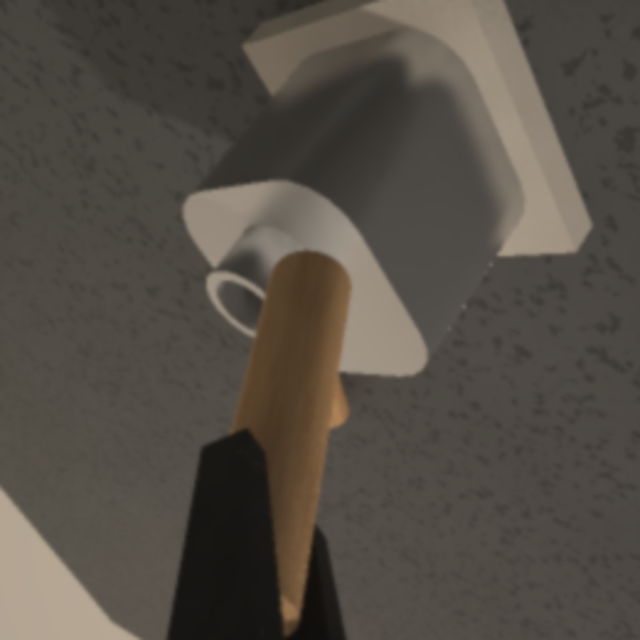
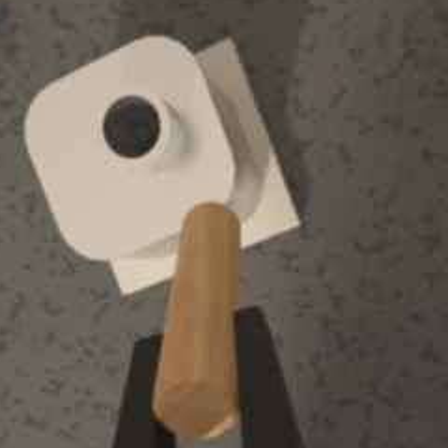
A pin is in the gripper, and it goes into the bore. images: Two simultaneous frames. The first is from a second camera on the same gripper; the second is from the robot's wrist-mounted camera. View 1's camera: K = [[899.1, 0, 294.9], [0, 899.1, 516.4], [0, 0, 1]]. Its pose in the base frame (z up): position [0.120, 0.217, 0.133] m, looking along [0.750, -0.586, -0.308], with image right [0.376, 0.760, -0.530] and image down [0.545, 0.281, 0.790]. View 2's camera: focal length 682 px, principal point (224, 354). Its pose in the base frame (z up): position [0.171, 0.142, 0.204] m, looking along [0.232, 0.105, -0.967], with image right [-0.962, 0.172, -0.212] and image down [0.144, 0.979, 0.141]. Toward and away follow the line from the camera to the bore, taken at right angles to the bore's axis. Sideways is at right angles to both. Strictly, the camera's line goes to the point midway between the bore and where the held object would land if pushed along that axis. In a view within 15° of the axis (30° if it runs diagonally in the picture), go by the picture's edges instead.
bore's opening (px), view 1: (246, 308)
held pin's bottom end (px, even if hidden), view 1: (311, 281)
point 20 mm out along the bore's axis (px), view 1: (182, 391)
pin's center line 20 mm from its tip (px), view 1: (292, 372)
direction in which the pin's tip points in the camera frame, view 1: [0.14, -0.78, 0.61]
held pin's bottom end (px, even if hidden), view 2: (211, 227)
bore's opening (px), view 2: (131, 127)
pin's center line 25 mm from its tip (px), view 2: (206, 286)
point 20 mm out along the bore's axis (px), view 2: (94, 107)
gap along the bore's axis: 4 mm
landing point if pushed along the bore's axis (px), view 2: (216, 228)
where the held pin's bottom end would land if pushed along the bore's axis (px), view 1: (325, 262)
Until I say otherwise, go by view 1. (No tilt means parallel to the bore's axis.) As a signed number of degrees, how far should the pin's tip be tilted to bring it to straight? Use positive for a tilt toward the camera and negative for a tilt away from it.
+25°
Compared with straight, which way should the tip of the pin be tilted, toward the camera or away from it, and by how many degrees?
Toward the camera, 25°
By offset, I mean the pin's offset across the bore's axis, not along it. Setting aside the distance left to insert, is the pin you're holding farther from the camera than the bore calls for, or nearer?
Nearer
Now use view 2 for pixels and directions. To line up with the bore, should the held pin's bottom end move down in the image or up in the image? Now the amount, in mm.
up, 13 mm
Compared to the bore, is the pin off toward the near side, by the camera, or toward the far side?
Toward the near side, 25 mm.
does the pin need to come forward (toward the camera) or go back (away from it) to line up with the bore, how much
back, 25 mm
